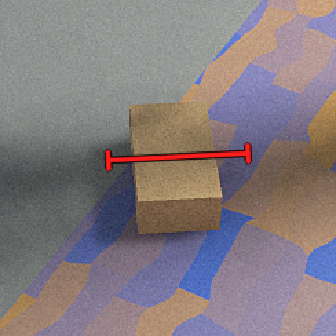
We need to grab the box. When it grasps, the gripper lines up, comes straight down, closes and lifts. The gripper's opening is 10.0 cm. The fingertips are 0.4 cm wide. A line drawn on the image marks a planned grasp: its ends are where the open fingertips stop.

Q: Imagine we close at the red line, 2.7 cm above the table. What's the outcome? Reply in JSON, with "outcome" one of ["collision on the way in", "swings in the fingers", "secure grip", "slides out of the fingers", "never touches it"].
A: {"outcome": "secure grip"}
